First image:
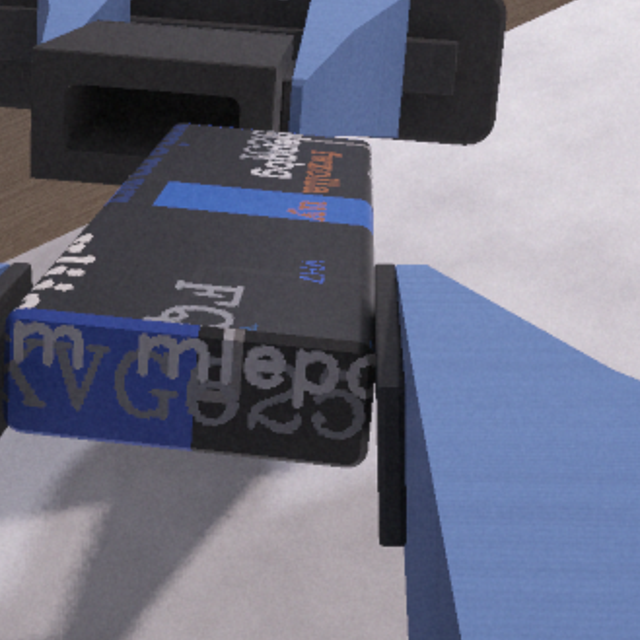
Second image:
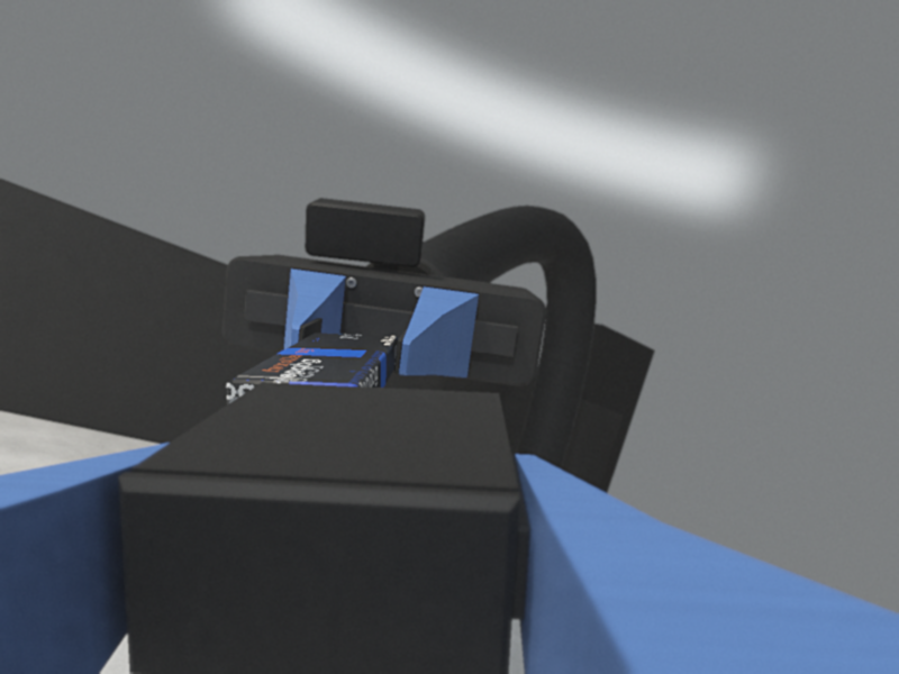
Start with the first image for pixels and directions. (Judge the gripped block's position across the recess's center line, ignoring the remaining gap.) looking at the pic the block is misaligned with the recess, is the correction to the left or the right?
to the left
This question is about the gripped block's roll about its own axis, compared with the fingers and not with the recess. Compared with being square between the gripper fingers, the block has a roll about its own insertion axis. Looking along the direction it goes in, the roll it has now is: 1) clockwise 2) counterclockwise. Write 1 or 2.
1
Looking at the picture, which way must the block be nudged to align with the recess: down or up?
Up
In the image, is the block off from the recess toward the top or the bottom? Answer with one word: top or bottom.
bottom
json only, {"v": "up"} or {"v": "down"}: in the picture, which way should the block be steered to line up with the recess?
{"v": "up"}
